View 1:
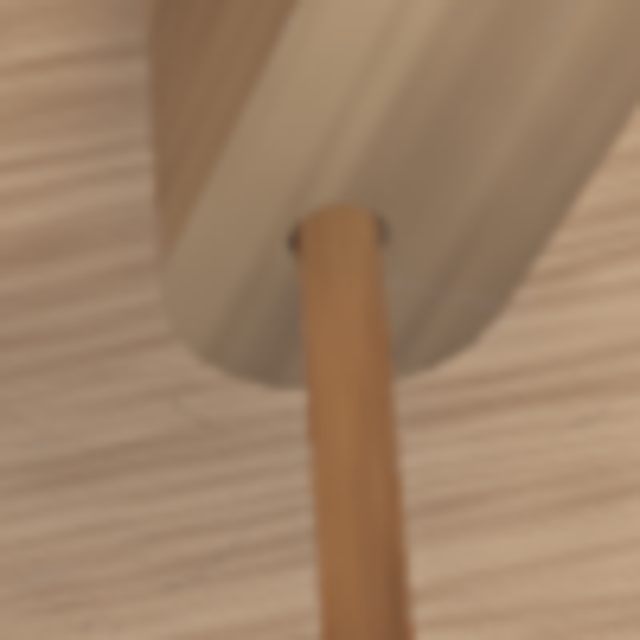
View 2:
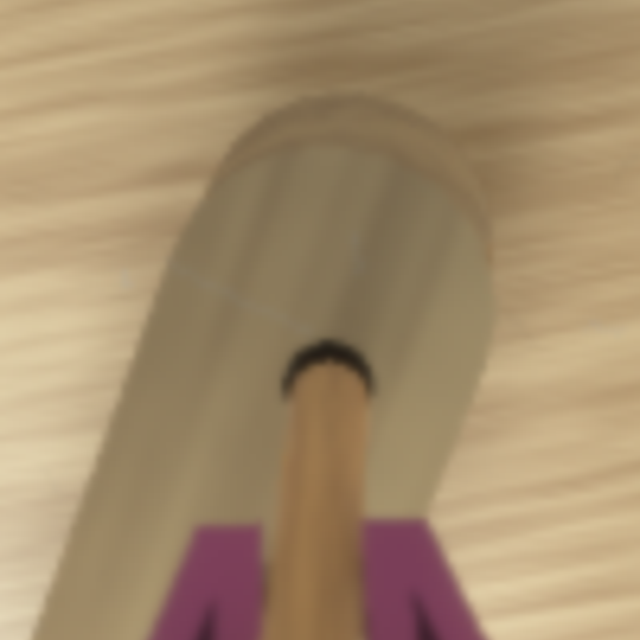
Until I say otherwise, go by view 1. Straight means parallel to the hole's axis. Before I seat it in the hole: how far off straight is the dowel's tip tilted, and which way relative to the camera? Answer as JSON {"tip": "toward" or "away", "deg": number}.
{"tip": "away", "deg": 2}
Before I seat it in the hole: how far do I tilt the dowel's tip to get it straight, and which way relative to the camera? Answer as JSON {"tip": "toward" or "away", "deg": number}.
{"tip": "toward", "deg": 2}
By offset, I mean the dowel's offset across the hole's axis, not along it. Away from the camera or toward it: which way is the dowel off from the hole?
toward
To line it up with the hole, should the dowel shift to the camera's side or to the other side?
the other side
